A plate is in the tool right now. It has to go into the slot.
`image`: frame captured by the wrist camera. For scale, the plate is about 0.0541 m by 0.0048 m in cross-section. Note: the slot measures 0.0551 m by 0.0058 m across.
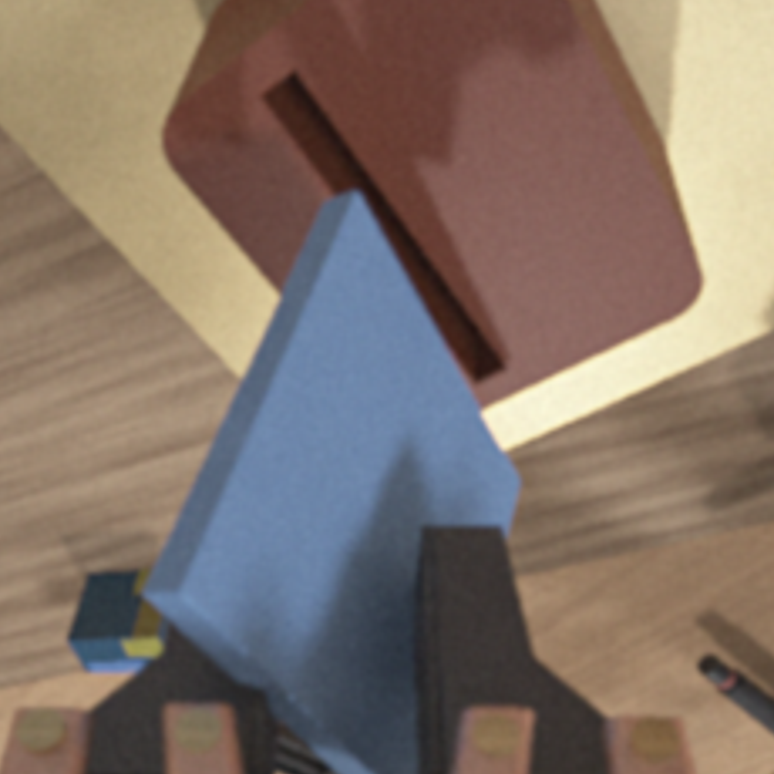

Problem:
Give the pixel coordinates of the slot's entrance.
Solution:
(396, 247)
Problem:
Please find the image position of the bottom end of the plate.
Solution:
(434, 356)
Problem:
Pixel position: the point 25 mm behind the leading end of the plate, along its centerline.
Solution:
(389, 495)
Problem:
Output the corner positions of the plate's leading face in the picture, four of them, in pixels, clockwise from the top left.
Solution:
(324, 200), (357, 189), (520, 479), (492, 482)
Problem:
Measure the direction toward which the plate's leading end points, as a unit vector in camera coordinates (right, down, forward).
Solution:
[0.28, -0.81, 0.51]
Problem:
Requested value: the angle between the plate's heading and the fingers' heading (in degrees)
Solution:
16
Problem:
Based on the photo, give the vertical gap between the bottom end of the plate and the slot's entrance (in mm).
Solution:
15.8
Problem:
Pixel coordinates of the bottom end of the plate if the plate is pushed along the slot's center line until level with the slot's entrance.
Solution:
(436, 292)
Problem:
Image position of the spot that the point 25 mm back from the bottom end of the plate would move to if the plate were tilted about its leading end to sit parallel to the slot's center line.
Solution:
(431, 481)
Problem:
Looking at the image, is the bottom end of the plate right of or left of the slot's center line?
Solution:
right
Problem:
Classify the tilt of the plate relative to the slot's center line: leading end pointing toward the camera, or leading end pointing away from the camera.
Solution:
toward
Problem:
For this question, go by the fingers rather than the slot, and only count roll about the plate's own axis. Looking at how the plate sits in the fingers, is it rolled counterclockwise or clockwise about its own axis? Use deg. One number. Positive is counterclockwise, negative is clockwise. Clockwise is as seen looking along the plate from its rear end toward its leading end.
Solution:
30
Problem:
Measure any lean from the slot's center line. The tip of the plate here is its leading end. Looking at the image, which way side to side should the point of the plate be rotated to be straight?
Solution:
Left
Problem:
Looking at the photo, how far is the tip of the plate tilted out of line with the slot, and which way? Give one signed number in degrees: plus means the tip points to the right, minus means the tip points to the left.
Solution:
12°
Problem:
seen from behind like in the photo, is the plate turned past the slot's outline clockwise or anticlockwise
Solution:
clockwise
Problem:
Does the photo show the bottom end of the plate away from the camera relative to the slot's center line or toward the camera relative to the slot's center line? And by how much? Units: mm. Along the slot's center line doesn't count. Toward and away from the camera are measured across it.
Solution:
7.3 mm away
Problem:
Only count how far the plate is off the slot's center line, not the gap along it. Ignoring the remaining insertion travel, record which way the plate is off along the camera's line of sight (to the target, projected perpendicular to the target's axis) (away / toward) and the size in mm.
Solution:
Away, 7.3 mm
